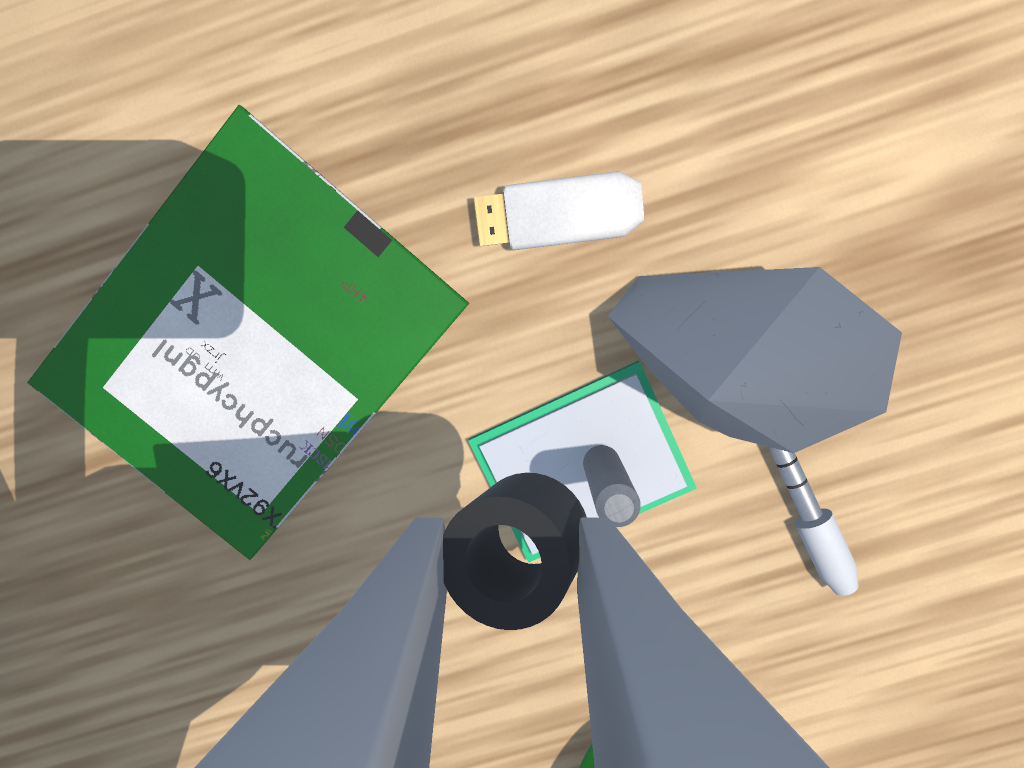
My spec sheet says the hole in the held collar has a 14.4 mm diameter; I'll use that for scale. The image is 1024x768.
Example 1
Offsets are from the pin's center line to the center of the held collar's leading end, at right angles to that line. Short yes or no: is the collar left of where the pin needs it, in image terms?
Yes
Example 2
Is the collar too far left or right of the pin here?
left
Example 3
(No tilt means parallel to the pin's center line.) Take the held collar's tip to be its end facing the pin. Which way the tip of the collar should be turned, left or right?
It should be turned to the left.
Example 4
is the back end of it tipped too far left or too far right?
left
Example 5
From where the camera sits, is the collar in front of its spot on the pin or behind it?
in front
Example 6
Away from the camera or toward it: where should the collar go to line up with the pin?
Away from it
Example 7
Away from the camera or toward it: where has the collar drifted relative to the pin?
Toward it
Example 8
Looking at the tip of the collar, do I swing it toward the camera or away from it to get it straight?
Toward
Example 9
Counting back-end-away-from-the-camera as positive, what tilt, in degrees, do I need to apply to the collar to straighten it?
7 degrees
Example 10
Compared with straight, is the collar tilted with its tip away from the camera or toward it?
It's tilted with its tip away from the camera.
